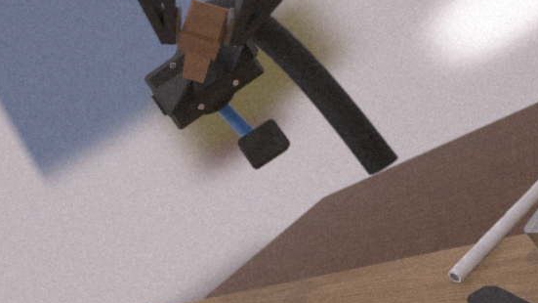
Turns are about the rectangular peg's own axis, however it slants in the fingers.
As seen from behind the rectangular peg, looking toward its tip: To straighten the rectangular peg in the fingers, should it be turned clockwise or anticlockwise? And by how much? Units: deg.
16.3° anticlockwise

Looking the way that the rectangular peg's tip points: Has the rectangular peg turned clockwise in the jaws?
Yes

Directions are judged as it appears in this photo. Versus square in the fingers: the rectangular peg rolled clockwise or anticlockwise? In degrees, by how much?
16.3° clockwise
